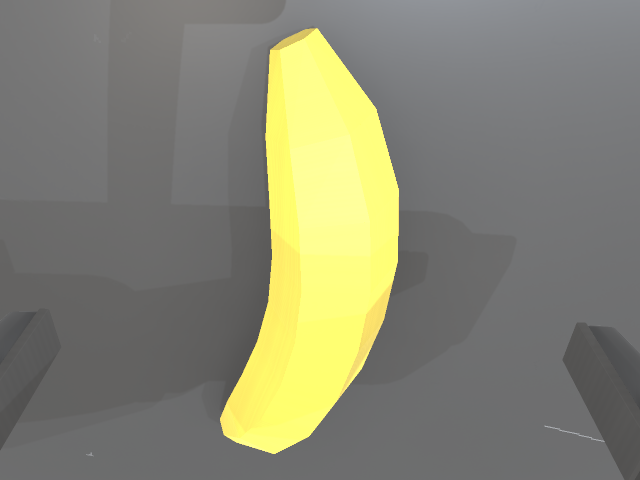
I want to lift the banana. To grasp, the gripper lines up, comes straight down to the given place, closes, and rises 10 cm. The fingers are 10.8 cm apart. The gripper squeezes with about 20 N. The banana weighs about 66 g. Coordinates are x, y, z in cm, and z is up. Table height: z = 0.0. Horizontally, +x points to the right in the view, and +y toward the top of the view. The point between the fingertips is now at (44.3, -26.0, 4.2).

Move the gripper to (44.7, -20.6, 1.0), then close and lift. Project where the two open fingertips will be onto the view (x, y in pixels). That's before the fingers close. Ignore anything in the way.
(67, 27) and (590, 43)

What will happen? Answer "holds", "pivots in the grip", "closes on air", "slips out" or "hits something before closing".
slips out

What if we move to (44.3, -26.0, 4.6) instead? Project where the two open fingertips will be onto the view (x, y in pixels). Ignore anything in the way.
(46, 342) and (577, 356)

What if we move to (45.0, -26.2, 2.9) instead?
(110, 298) and (572, 310)

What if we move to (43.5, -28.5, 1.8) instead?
(86, 336) and (479, 346)
